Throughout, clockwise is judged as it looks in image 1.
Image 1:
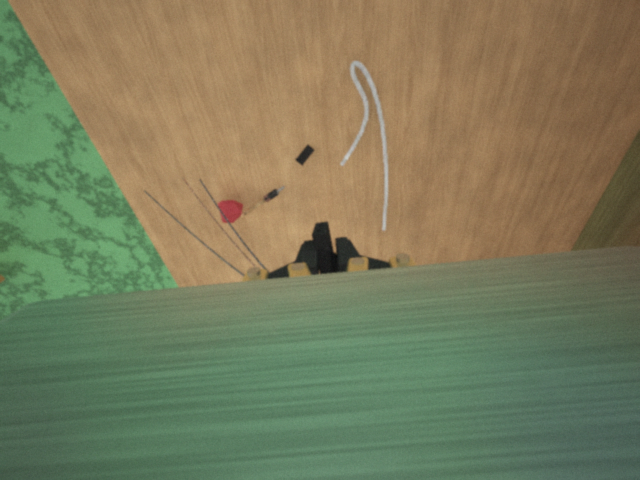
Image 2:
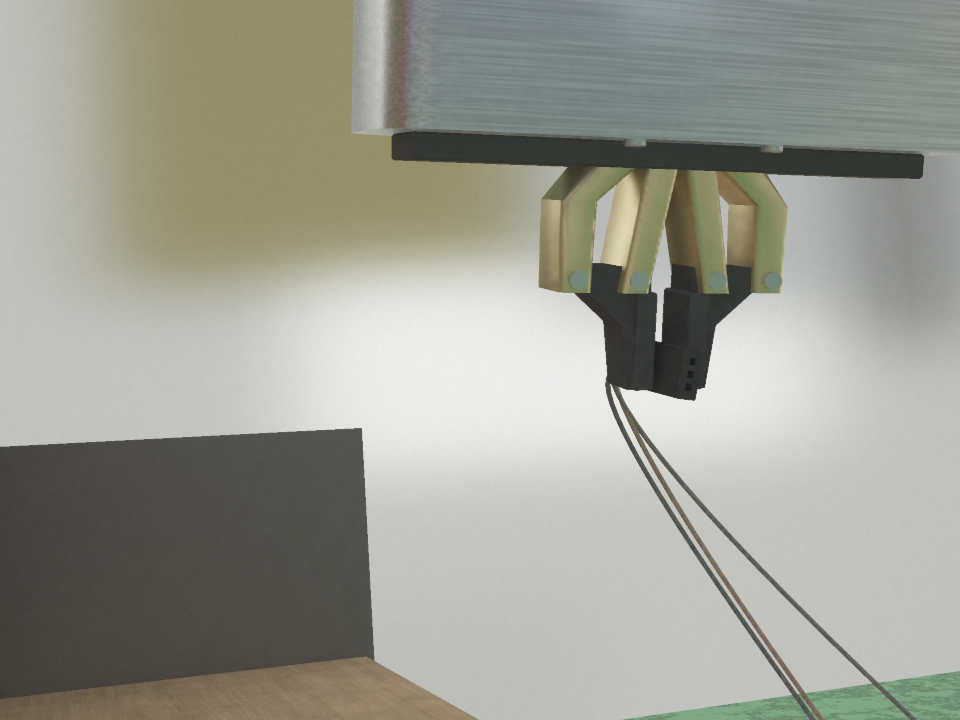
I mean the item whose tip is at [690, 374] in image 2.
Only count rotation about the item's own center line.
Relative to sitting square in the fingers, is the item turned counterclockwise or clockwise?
Clockwise
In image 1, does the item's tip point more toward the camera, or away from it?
Toward
